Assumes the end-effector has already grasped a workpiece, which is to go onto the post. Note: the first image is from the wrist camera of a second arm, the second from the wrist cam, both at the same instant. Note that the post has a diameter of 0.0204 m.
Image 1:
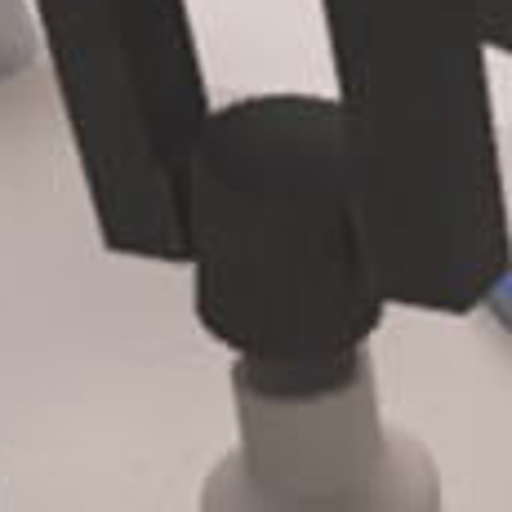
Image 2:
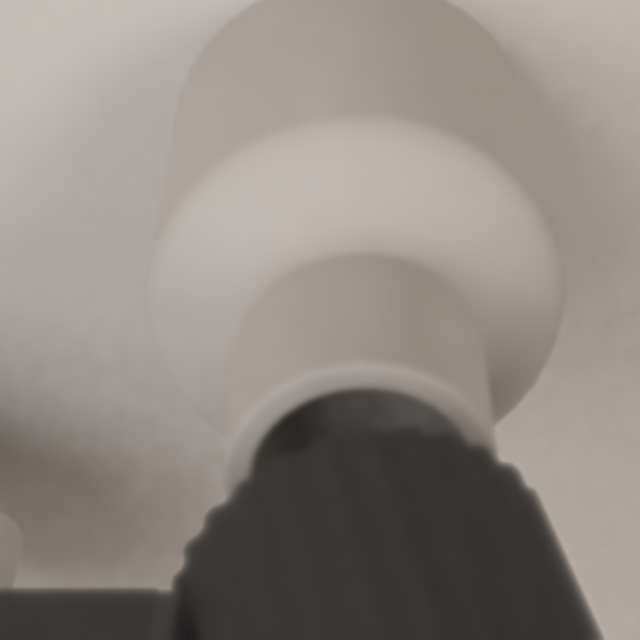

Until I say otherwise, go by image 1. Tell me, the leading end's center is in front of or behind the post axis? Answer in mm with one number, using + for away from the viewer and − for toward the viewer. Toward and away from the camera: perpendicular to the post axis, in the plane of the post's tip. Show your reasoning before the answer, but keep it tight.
Image 1: leading end at [290, 301], post at [301, 362]
Image 2: leading end at [365, 585], post at [362, 479]
Let g be the gap along the axis, d the offset away from image 1's camera, and s the offset to the right in image 1
s ≈ -0.3 mm
In image 1 it looks 8.7 mm out along the axis: 0.82 g + 0.57 d = 8.7
In image 2 it looks 7.1 mm out along the axis: 0.63 g - 0.59 d - 0.5 s = 7.1
Solving: g = 10.8 mm, d = -0.3 mm
So: -0.3

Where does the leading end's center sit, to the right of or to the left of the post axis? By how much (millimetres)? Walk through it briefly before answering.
Leading end at [290, 301], post at [301, 362]
Gap along the axis ≈ 10.8 mm
Pushed straight on, it lands at [299, 364]
Its miss has a component of 1.8 px to the left
Scale that way ≈ 7.05 px/mm
Offset = 1.8 / 7.05 = 0.3 mm
So: left, 0.3 mm

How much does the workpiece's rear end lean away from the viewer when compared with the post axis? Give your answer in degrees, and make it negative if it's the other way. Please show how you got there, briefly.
If it were straight, the workpiece would be seen about 58° from end-on
It's seen about 51° from end-on
Its rear end leans 58 - 51 = 7° toward the viewer, so its leading end points away from the viewer
So: -7
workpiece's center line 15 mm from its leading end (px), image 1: [293, 215]
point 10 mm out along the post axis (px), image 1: [292, 305]
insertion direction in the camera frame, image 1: [0.00, 0.84, 0.55]
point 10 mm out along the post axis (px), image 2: [364, 572]
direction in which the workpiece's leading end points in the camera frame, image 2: [-0.27, -0.44, 0.86]
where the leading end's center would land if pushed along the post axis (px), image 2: [363, 484]
